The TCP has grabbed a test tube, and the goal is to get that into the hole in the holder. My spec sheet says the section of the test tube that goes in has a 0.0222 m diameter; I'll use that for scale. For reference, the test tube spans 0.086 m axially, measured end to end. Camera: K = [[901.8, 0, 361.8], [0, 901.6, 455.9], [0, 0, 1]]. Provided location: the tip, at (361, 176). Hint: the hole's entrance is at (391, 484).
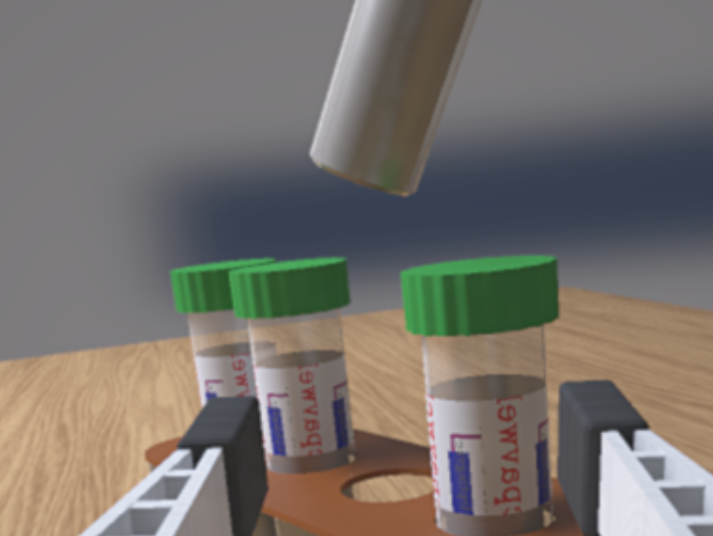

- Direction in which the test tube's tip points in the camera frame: [-0.32, 0.85, 0.41]
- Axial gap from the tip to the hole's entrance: 65.6 mm
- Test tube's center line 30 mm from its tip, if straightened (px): (345, 13)
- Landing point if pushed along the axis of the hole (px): (392, 485)
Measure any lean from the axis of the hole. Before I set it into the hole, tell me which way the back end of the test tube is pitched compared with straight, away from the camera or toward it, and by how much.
Toward the camera by 10°
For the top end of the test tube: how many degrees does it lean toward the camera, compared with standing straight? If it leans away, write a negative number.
+10°
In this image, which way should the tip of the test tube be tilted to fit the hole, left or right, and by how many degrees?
Right, 24 degrees
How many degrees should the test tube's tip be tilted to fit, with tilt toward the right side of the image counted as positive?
24°
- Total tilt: 26°
